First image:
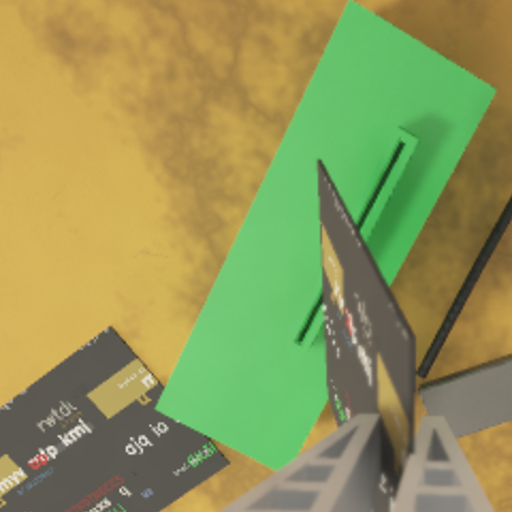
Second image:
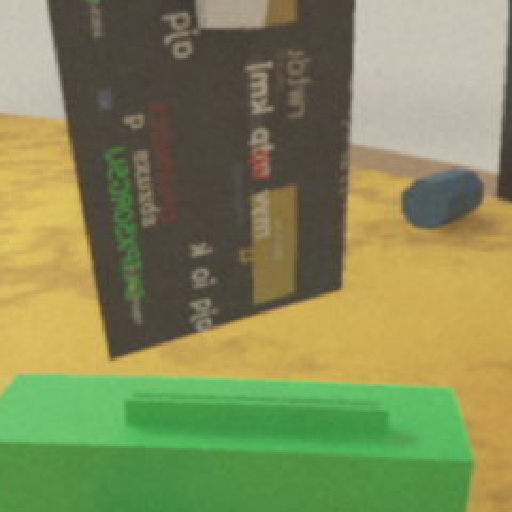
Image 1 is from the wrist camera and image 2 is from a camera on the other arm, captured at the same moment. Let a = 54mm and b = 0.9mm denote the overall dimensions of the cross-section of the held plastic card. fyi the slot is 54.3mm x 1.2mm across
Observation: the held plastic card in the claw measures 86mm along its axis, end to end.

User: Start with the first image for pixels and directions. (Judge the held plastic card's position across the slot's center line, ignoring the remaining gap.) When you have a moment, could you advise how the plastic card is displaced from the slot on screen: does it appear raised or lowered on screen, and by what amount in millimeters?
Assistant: Lowered, 5.1 mm
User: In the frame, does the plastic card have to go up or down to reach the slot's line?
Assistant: It has to go up in the frame.
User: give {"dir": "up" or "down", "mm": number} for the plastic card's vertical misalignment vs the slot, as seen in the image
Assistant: {"dir": "down", "mm": 5.1}
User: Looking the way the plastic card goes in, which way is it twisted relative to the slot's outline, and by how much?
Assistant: Counterclockwise, 28°
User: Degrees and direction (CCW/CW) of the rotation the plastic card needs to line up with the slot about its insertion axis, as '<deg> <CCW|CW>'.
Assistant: 28 CW
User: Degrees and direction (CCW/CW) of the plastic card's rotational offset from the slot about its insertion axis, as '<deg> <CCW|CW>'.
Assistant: 28 CCW
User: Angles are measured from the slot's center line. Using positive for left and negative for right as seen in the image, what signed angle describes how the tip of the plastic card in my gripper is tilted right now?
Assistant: 18°
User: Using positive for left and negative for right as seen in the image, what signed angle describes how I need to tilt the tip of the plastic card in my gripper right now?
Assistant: -18°
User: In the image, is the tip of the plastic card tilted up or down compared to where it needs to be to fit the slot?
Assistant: up
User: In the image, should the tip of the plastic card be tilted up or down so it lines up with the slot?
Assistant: down
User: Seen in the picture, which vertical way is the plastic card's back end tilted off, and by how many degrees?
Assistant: Down, 10°
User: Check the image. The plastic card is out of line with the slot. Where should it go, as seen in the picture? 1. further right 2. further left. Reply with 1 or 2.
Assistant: 1
